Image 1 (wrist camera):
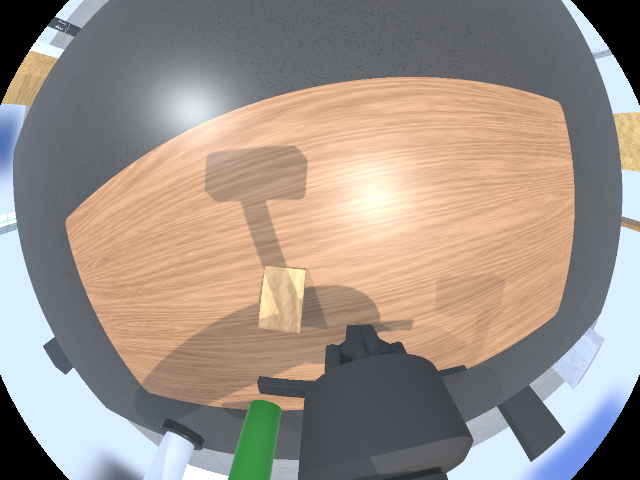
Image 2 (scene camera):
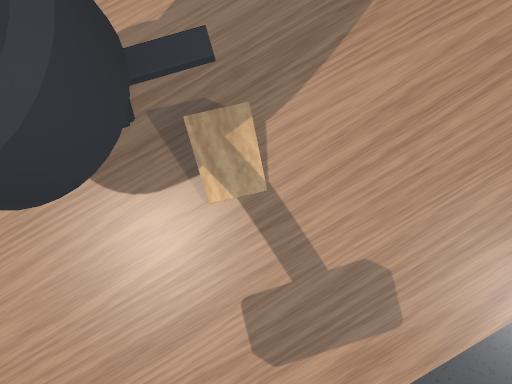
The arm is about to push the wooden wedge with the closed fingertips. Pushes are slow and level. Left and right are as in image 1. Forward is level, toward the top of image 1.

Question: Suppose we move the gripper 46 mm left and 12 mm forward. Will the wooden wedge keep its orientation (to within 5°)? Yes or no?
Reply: No

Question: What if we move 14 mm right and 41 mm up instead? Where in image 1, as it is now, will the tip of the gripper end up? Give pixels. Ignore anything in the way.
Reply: (392, 371)

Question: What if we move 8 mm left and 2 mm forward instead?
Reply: (347, 330)

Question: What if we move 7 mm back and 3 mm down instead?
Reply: (357, 336)

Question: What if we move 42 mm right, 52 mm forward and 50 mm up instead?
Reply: (467, 299)
